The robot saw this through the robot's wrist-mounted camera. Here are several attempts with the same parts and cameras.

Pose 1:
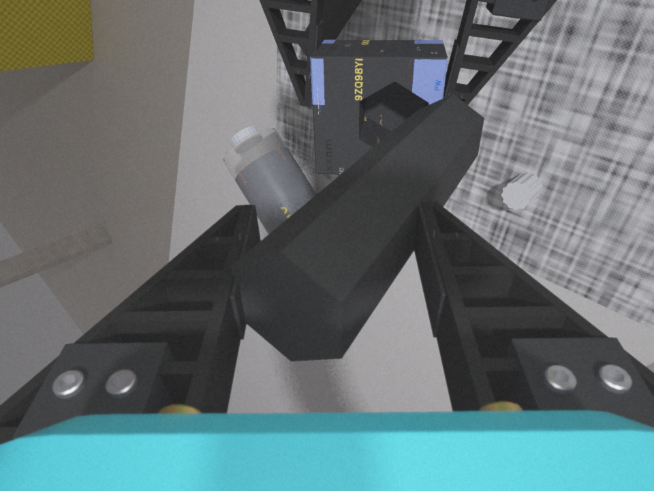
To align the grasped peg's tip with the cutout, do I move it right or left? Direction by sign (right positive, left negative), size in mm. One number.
-20.5
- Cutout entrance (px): (392, 121)
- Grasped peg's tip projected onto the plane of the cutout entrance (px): (446, 125)
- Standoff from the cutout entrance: 7.4 mm

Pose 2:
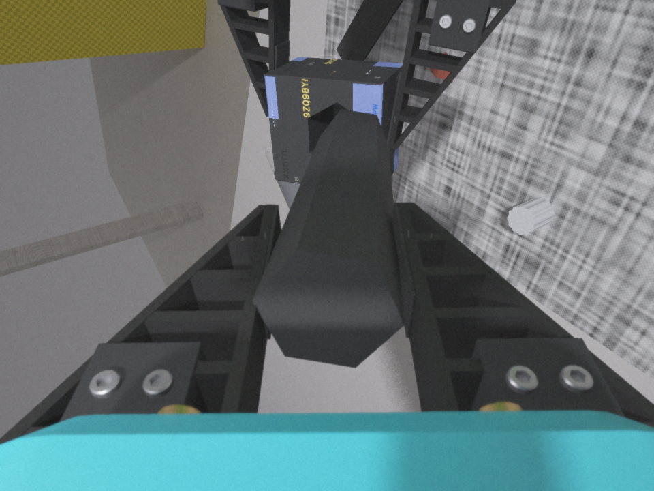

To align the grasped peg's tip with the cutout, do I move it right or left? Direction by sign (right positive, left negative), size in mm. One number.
-8.7
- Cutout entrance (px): (337, 139)
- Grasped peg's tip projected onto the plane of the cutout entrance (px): (358, 138)
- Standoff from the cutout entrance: 4.8 mm

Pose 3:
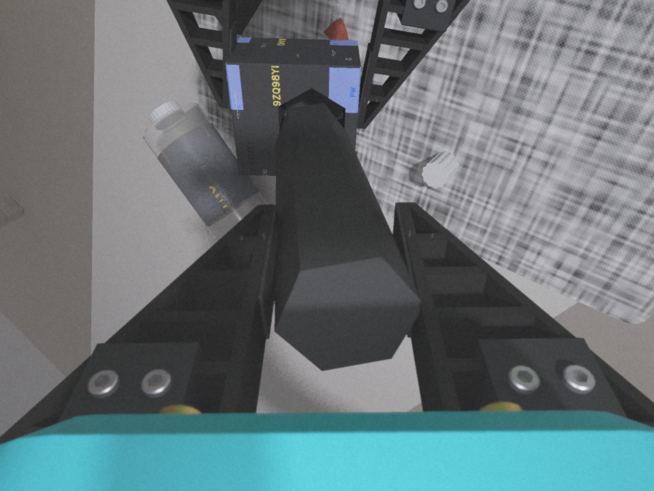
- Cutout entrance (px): (311, 125)
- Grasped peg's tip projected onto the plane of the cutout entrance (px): (311, 130)
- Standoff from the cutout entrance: 5.6 mm
